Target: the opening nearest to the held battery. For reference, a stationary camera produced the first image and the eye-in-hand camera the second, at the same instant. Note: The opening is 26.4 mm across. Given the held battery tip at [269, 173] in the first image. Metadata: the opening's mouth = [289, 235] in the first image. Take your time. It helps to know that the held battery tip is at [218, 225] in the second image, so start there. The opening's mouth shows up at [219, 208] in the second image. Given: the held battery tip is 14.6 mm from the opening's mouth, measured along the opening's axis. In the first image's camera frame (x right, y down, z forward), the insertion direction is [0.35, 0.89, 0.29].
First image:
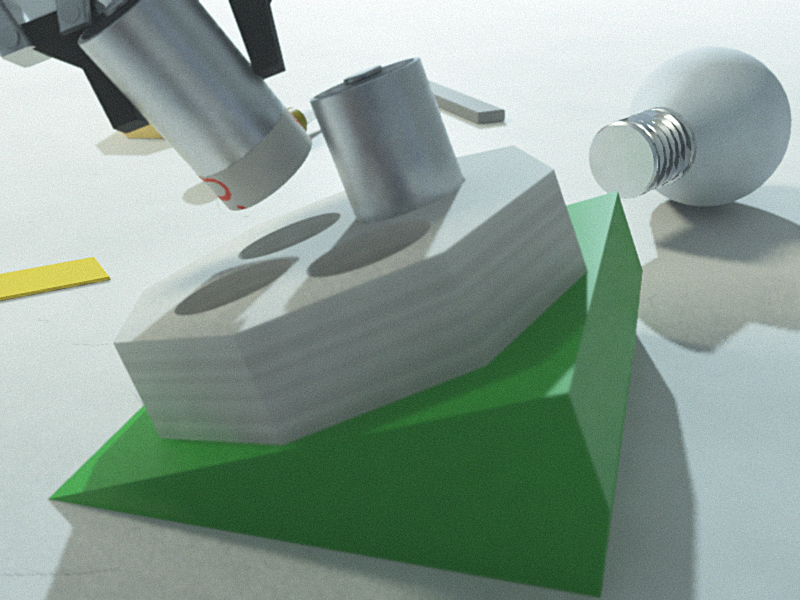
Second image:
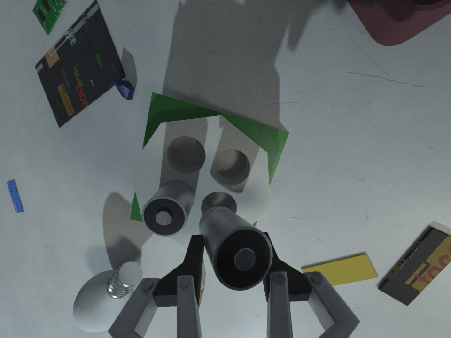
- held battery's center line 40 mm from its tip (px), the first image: [155, 40]
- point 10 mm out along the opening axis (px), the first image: [272, 196]
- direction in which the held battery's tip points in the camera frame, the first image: [0.56, 0.66, 0.50]
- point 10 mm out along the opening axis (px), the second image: [218, 215]
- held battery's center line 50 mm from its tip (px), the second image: [244, 258]
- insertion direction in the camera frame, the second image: [-0.01, -0.25, 0.97]
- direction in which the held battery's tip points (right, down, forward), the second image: [-0.25, 0.03, 0.97]
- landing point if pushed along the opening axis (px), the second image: [218, 214]
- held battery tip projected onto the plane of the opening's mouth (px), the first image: [293, 229]

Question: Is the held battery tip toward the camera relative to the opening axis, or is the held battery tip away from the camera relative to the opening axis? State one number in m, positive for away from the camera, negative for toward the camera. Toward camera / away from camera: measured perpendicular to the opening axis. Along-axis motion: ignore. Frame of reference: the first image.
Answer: 0.0052

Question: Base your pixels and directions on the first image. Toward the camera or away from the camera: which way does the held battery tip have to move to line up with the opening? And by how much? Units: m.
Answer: toward, 0.0052 m

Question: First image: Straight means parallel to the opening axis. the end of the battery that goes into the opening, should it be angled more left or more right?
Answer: left

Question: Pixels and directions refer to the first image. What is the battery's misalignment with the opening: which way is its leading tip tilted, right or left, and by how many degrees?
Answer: Right, 17 degrees

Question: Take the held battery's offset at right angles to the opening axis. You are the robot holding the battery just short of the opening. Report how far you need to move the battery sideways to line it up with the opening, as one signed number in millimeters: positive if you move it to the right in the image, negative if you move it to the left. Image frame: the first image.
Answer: -1.5 mm

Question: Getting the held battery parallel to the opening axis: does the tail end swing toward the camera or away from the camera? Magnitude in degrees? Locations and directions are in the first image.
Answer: away, 13°

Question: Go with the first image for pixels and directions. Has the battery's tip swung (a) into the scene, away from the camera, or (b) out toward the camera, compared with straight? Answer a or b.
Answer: a

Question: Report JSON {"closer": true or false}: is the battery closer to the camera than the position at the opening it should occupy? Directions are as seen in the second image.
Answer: {"closer": false}

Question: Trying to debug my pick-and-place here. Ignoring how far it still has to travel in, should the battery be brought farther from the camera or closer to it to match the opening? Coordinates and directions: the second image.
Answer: Closer

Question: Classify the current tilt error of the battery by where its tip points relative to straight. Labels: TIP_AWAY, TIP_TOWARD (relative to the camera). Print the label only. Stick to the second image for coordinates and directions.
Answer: TIP_AWAY

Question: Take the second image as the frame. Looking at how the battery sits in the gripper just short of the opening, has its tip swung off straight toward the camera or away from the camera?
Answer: Its tip has swung 17° away from the camera.
